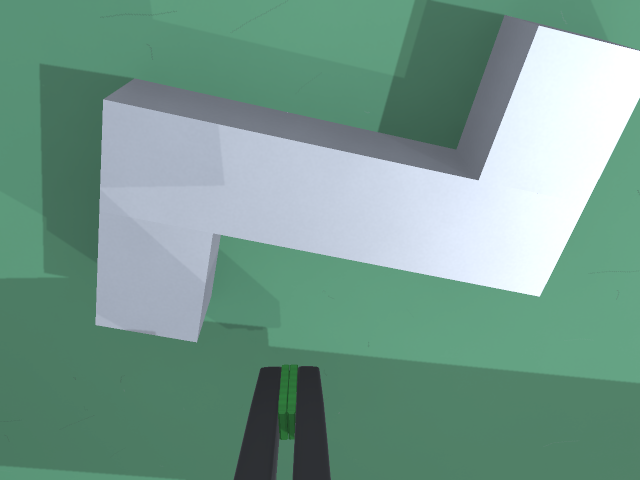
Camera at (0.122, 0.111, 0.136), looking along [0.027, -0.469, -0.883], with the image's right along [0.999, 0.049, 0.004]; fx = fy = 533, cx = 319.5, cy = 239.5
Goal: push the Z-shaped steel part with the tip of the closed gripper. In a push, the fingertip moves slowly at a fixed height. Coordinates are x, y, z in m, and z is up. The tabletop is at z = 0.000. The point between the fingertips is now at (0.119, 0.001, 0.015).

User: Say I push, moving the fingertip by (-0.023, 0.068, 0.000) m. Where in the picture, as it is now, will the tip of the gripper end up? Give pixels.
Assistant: (199, 156)

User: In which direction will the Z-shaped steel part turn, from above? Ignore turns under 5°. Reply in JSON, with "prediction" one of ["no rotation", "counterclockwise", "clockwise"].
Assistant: {"prediction": "clockwise"}
